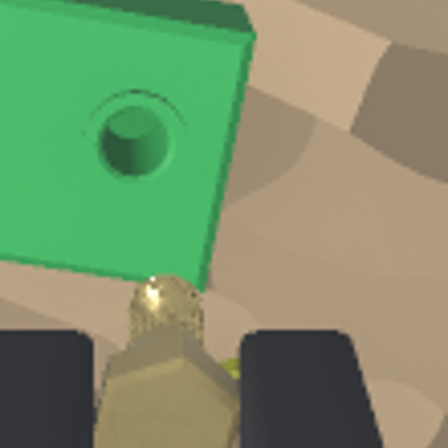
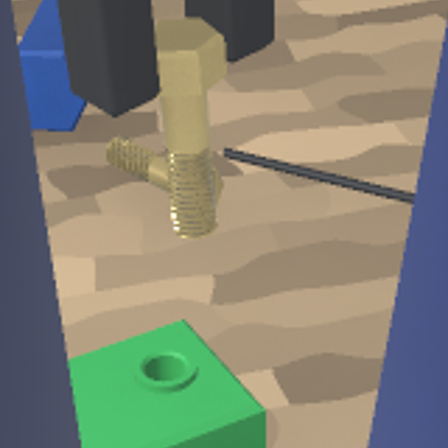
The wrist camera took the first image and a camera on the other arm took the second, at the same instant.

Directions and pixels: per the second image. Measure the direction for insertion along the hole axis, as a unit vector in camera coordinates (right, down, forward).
[0.05, 0.69, 0.72]

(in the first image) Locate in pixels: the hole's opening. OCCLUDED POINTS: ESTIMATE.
[135, 144]

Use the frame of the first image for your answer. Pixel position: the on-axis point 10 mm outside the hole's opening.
[138, 166]

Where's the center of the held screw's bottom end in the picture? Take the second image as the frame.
[195, 228]

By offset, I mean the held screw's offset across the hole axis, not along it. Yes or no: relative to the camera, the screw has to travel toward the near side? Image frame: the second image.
No

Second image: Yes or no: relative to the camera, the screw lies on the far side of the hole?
No

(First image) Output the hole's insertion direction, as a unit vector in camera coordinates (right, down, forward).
[-0.04, -0.37, 0.93]

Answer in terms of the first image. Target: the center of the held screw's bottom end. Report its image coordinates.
[165, 307]

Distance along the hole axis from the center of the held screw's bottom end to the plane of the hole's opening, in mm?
35.1 mm

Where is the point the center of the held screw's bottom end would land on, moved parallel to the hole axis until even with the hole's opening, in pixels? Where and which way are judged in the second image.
[200, 382]

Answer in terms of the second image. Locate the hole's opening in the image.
[164, 366]

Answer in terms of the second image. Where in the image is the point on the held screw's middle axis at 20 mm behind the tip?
[186, 124]

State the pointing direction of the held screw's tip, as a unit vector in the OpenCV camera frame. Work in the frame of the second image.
[0.10, 0.68, 0.73]

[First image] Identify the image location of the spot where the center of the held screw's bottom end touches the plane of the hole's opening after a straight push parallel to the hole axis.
[153, 213]

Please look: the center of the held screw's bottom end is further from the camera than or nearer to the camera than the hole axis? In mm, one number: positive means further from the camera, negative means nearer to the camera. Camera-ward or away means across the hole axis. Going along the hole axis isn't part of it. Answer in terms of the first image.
9.0

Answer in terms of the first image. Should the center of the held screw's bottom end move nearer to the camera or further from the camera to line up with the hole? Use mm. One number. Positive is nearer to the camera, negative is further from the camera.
9.0
